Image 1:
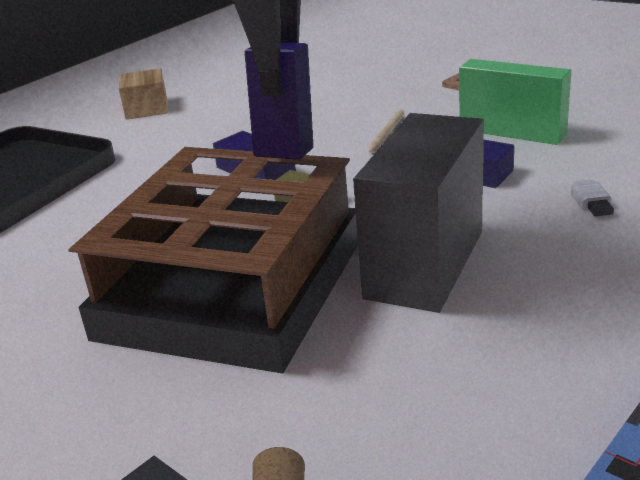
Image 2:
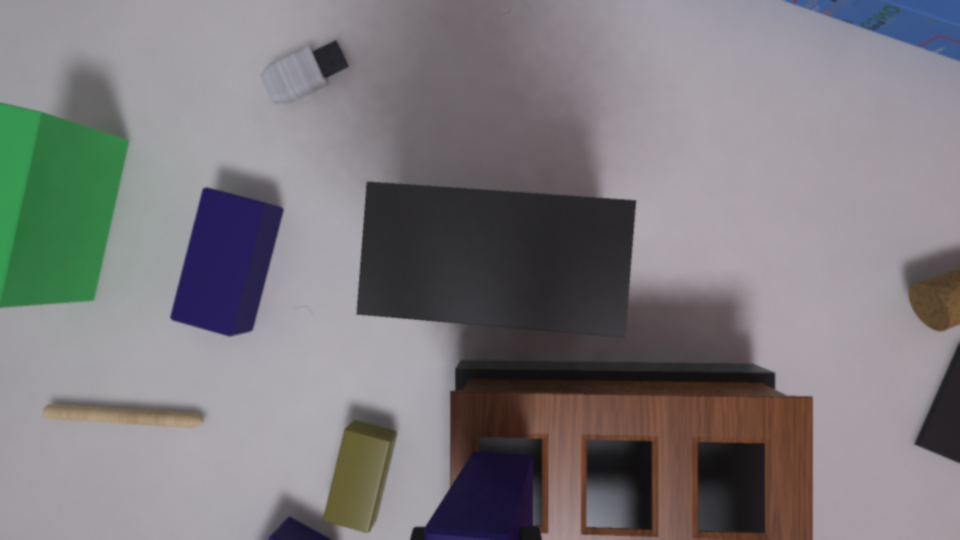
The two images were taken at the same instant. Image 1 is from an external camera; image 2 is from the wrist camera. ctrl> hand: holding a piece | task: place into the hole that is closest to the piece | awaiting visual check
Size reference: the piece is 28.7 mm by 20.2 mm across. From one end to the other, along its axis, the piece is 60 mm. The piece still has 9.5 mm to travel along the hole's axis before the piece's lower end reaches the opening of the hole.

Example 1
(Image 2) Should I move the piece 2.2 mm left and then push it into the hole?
No. That move goes the wrong way. Swing the piece's tail end 7° right, pivoting on its tip. Move the piece 2.2 mm right. Then slide it straight in.
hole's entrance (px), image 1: (285, 170)
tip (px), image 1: (283, 153)
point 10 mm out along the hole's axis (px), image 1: (283, 154)
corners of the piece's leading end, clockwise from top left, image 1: (255, 156), (268, 146), (311, 149), (300, 159)
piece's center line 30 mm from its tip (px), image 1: (280, 101)
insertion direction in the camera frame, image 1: [0.09, 0.86, 0.51]
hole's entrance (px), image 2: (510, 482)
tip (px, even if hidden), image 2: (503, 494)
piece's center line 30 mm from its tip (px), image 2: (487, 535)
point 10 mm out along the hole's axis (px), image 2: (509, 493)
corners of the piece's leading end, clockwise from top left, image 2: (476, 453), (530, 456), (530, 536), (476, 532)
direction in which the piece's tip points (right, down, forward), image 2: [0.19, 0.00, 0.98]
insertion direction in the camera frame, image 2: [0.07, 0.00, 1.00]
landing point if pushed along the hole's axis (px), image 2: (504, 484)
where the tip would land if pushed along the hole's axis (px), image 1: (285, 168)
